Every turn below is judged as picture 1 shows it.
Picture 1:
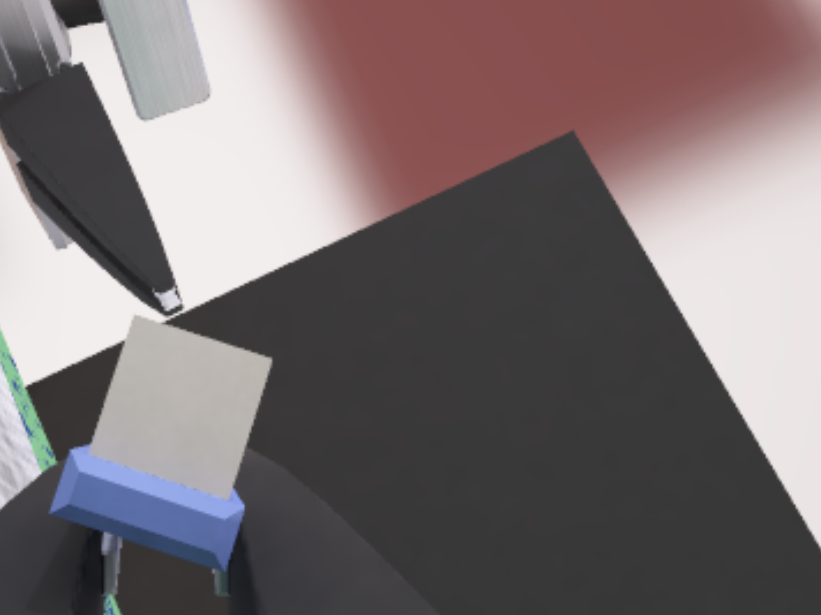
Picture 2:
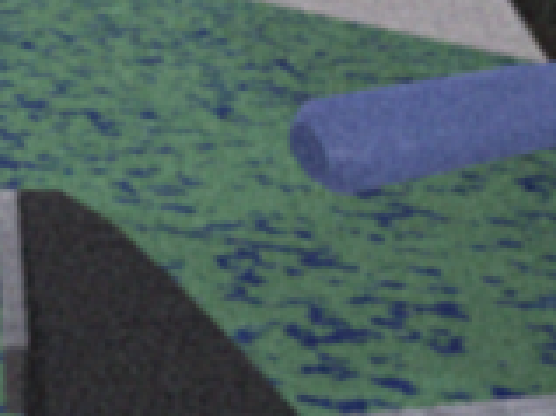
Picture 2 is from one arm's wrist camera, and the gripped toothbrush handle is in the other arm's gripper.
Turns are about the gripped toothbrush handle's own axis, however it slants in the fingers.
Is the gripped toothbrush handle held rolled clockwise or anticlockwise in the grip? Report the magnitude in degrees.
Clockwise, 18 deg
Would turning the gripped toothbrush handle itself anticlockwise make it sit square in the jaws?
Yes
